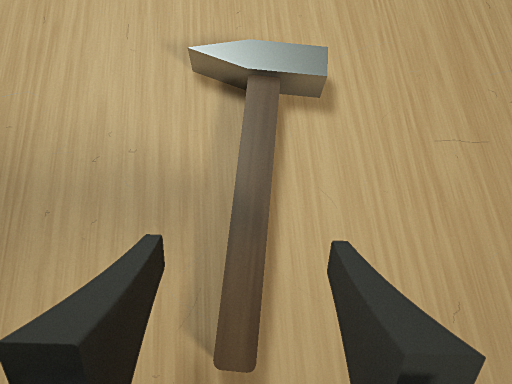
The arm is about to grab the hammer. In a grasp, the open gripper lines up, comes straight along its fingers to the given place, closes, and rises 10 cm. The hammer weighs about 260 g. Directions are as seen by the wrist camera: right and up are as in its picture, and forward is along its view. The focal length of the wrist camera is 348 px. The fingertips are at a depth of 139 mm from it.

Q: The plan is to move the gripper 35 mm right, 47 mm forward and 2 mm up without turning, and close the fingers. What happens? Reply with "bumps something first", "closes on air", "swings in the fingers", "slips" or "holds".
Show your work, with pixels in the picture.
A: Open fingertips: (253, 231) and (376, 235)
Their height above the table: 7 mm
Way in: a finger hits the hammer at (240, 267).
Answer: bumps something first

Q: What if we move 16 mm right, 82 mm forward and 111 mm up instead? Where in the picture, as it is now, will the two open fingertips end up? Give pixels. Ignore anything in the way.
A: (223, 54) and (327, 58)
